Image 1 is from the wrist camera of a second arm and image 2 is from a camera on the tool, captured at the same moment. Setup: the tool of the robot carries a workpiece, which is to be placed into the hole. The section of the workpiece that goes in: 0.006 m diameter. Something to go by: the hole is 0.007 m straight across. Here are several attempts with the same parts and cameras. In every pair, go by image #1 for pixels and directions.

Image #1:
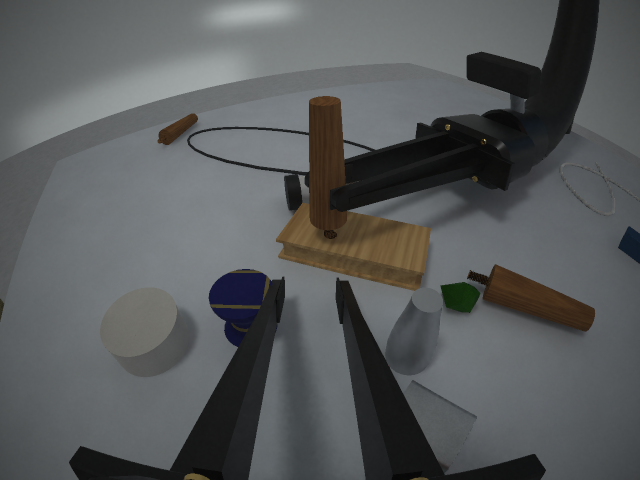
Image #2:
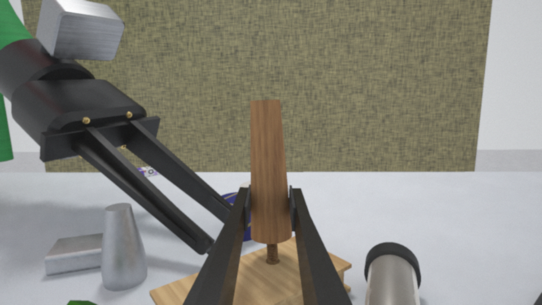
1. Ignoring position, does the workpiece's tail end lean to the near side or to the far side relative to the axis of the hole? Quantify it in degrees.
near side, 3°
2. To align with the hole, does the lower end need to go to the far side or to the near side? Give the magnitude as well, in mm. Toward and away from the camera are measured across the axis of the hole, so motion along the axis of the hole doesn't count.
far side, 0.7 mm

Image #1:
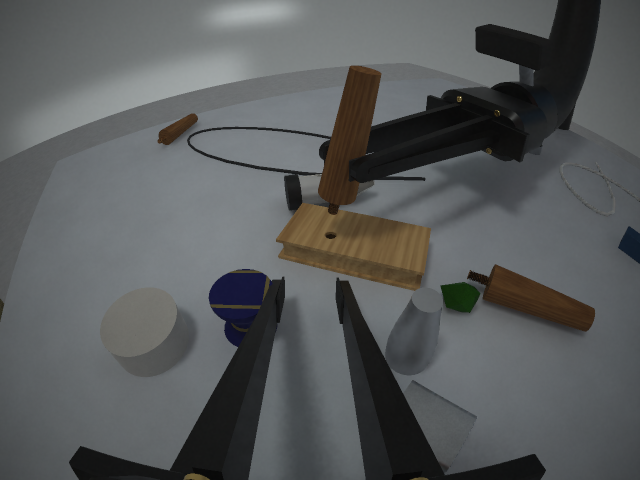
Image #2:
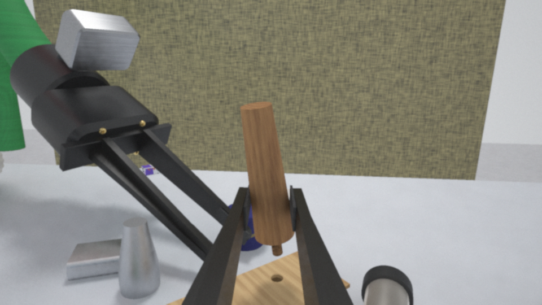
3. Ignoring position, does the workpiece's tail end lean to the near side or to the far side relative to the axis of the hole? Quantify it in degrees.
near side, 3°
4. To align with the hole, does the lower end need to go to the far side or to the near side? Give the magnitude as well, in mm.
near side, 0.8 mm

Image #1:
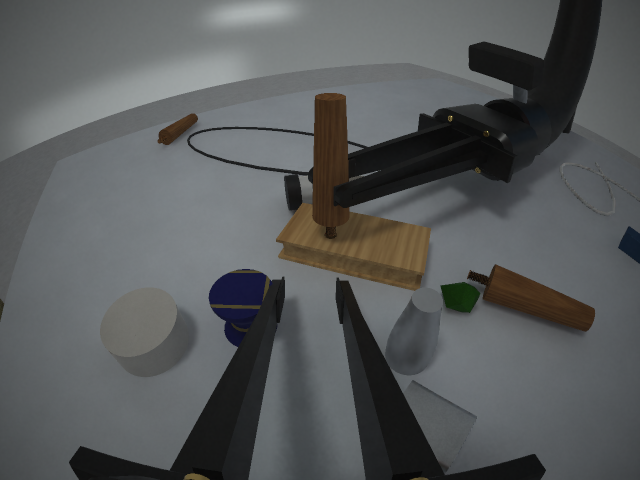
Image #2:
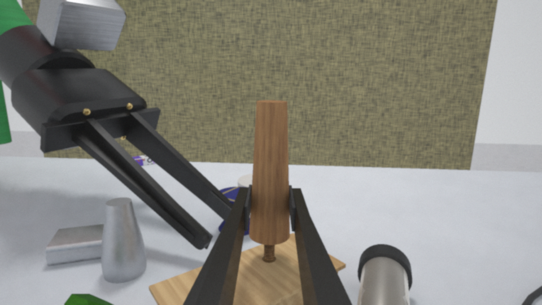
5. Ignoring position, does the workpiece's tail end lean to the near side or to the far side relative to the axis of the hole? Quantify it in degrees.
0°
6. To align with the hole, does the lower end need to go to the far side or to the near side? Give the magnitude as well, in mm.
0.0 mm

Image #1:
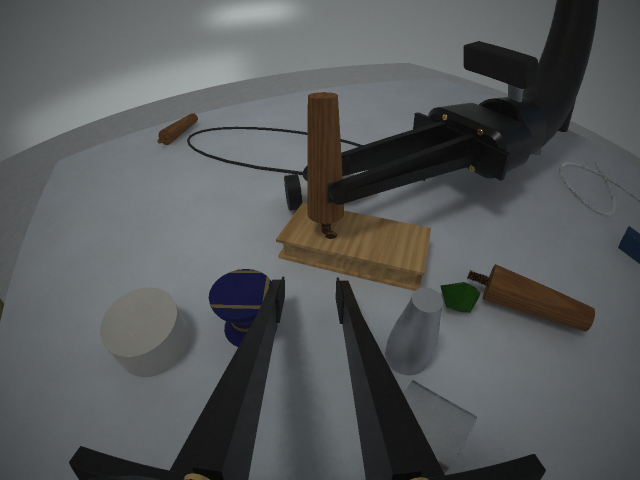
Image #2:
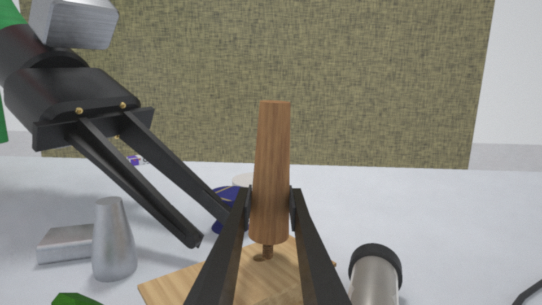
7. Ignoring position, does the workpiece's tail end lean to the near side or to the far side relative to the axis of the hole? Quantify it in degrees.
far side, 2°
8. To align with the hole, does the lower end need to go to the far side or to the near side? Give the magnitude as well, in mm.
near side, 3.2 mm
